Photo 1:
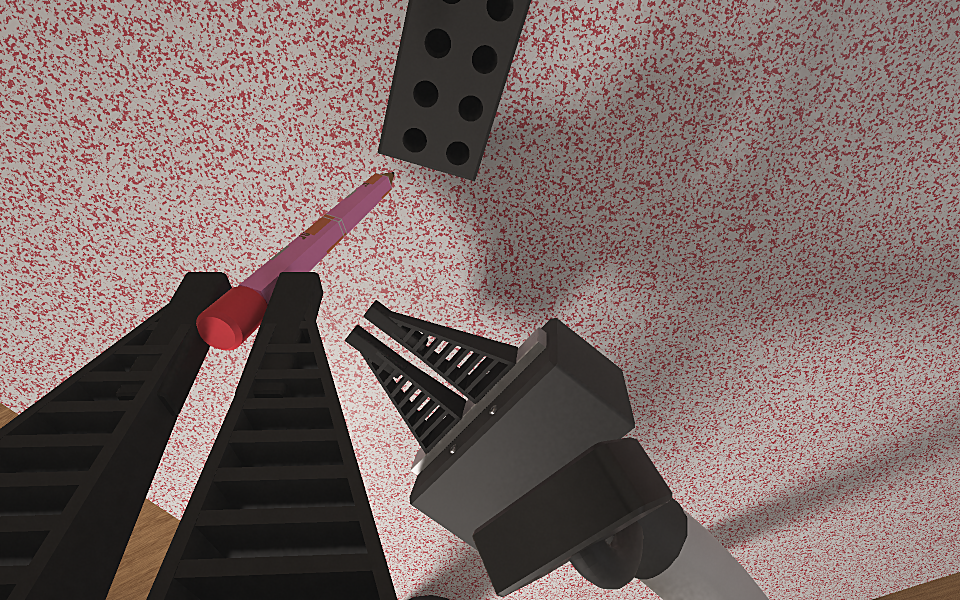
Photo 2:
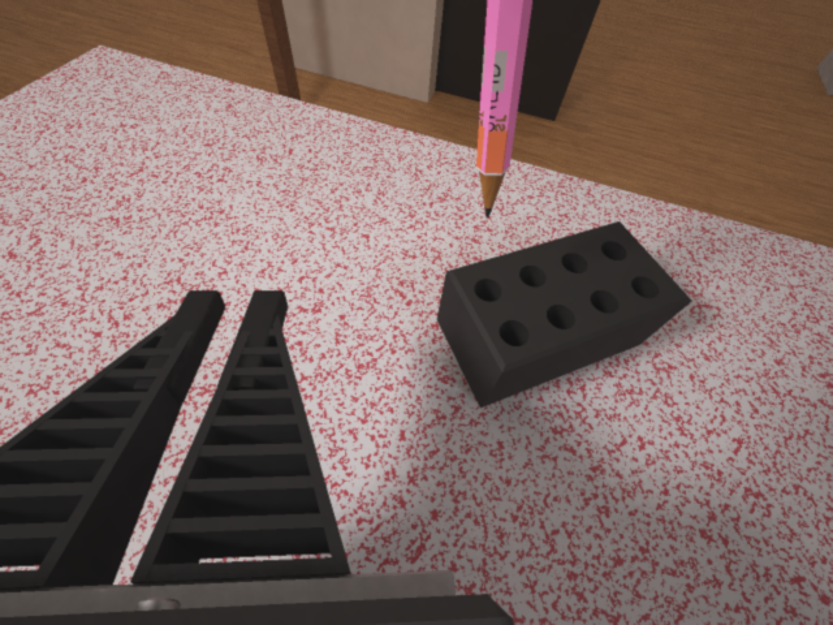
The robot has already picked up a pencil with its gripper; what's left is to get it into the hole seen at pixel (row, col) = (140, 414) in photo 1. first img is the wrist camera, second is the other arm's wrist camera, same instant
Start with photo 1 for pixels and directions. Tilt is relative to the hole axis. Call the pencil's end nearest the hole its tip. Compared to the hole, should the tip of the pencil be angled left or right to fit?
Left.
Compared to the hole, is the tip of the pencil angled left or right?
Right.
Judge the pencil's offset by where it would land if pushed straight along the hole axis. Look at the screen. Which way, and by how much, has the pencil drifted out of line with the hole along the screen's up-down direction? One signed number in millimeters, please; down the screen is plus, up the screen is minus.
+5.0 mm
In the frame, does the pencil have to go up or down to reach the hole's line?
It has to go up in the frame.
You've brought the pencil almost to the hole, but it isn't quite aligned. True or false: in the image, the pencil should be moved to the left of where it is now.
False
